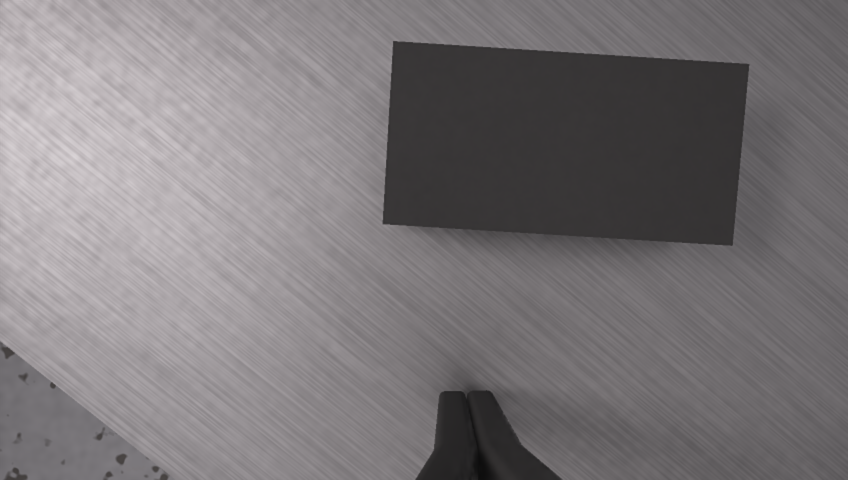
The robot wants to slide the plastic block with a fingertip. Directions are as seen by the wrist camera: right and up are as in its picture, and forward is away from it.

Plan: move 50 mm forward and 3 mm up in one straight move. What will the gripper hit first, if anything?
The table
